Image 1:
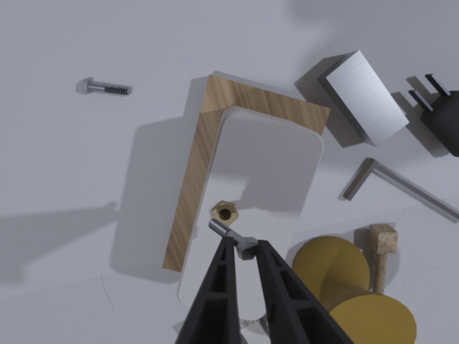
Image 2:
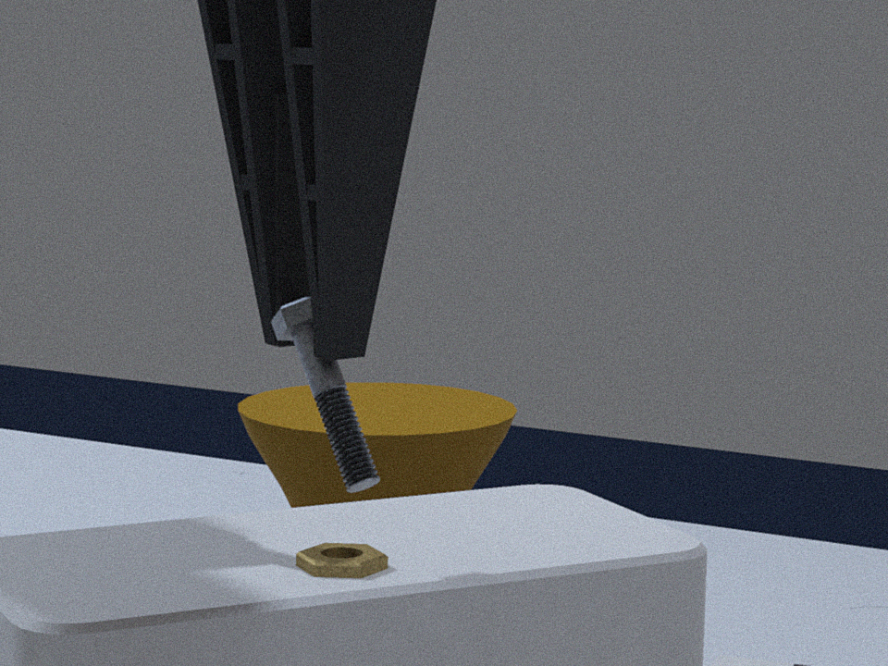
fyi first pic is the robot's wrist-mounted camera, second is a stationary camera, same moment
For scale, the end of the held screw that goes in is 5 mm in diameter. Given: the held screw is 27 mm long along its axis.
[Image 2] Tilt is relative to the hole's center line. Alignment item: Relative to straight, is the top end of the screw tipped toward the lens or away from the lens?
The top end is tipped 26° away from the lens.

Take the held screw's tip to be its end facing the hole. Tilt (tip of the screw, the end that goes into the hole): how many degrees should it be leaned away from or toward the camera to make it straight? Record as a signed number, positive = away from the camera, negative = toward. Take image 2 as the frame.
26°

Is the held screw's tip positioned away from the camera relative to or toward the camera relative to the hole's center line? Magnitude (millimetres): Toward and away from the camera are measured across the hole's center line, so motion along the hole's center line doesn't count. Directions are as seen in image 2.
4.3 mm toward

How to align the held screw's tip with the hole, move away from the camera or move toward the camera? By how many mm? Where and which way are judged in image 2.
4.3 mm away

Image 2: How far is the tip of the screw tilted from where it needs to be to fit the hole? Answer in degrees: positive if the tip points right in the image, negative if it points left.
+20°

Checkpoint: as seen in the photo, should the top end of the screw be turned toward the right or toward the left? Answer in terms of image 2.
right

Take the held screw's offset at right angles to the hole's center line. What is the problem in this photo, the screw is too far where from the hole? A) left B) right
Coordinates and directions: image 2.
B

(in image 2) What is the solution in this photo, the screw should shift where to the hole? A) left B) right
A
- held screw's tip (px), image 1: [213, 223]
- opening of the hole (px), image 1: [224, 214]
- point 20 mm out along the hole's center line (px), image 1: [224, 234]
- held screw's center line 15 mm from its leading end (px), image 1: [232, 237]
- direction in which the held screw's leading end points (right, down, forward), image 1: [-0.54, -0.21, 0.81]
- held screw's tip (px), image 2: [363, 486]
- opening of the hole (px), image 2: [342, 552]
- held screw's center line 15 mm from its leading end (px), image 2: [328, 386]
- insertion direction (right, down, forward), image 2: [-0.02, 0.99, 0.15]
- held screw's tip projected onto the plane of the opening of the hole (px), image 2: [362, 561]
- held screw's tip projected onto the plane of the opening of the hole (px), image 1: [213, 213]

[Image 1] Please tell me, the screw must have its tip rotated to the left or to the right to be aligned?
To the right.

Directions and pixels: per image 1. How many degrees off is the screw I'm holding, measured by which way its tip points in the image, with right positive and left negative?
-32°
